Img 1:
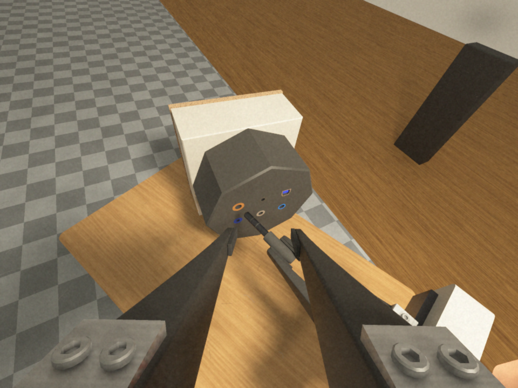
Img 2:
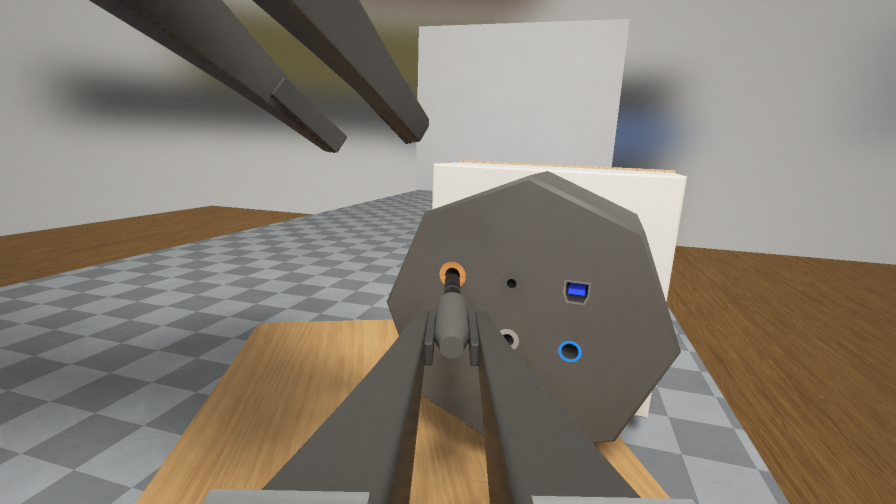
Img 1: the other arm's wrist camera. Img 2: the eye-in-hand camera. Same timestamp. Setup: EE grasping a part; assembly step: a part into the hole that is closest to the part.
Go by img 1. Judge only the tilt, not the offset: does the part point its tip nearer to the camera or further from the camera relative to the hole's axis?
Nearer

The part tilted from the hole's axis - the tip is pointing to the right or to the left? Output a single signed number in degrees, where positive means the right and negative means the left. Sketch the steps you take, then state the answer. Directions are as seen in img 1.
Tip at [245, 213]
50 mm back along its center line: [283, 251]
If it were straight, that would be at [267, 260]
The difference has a component of 18.6 px to the right
At about 1.17 px/mm, that's 18.6 / 1.17 = 15.9 mm
Its rear end leans asin(15.9 / 50) = 19° that way, so its tip points to the left
So: -19

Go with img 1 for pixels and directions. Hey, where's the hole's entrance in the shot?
[238, 206]

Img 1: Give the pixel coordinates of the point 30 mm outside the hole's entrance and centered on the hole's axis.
[249, 232]

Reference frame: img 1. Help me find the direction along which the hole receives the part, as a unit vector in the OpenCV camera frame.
[-0.40, -0.76, 0.52]

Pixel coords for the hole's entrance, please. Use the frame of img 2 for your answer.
[452, 275]

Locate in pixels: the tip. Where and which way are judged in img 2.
[452, 280]

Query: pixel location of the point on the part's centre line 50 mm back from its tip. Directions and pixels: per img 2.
[451, 329]

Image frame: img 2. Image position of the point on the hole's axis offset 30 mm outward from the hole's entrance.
[426, 295]

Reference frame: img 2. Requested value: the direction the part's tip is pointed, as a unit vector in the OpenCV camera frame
[0.01, -0.24, 0.97]

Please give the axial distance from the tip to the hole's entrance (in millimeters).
10.4 mm

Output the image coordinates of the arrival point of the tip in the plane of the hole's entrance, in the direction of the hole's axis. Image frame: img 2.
[460, 274]

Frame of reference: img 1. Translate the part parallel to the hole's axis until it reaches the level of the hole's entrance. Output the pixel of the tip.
[241, 205]

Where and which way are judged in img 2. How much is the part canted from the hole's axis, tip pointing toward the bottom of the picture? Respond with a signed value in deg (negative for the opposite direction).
-1

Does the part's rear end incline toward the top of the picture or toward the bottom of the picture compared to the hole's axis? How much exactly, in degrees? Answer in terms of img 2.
Down, 1°
